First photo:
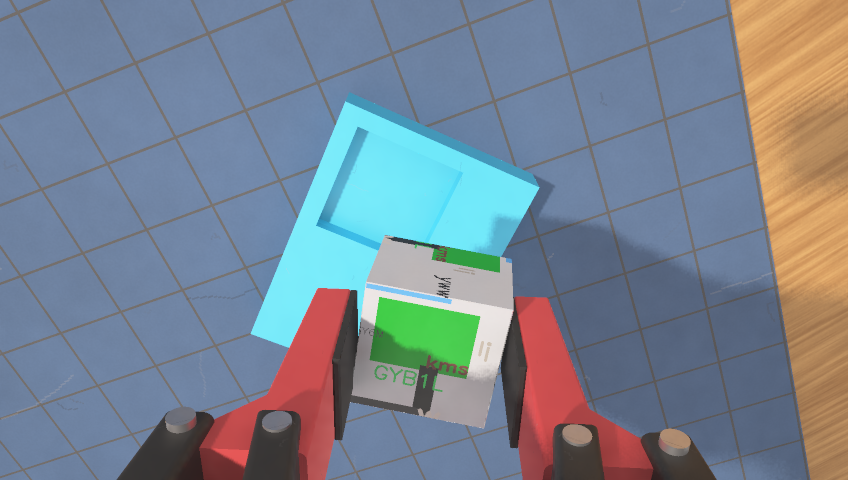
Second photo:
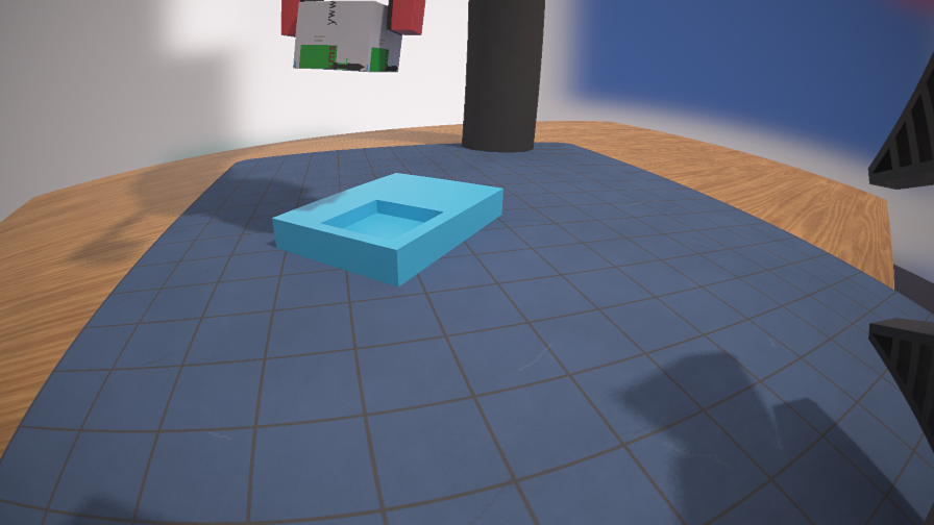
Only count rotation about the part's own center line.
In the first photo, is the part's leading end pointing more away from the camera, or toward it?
Away
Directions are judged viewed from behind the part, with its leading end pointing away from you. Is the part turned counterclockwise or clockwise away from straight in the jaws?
Clockwise
